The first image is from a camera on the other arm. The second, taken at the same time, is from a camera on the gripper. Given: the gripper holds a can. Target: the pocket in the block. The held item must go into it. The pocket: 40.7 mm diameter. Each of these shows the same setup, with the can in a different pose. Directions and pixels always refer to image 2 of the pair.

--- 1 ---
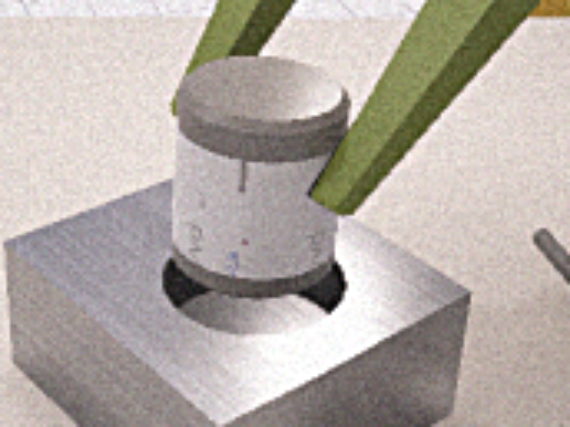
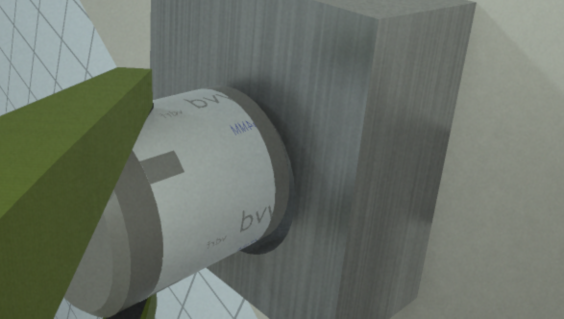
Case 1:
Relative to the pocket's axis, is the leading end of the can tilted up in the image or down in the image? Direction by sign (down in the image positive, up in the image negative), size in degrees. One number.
-1

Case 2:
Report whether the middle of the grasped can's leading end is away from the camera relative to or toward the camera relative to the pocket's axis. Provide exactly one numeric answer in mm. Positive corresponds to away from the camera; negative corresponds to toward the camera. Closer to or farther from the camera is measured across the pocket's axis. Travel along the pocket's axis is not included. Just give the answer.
-5.0

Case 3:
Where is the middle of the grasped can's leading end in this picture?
(237, 161)

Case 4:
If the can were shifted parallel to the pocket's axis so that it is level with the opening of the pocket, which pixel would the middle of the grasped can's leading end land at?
(243, 159)

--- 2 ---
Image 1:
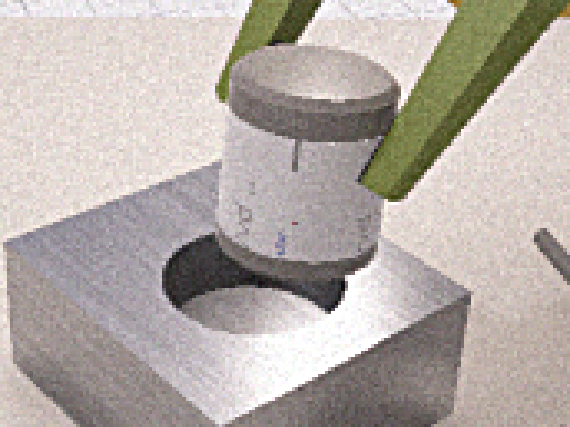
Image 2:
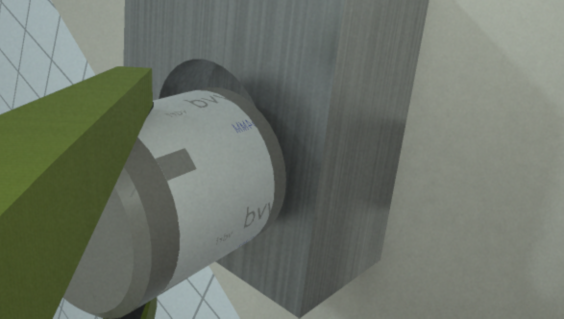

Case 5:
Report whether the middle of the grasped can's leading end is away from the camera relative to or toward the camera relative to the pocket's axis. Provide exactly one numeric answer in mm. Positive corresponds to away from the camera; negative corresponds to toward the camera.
-9.4

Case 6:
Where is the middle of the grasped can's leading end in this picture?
(227, 161)

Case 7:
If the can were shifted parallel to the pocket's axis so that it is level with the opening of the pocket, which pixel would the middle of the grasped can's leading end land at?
(239, 157)
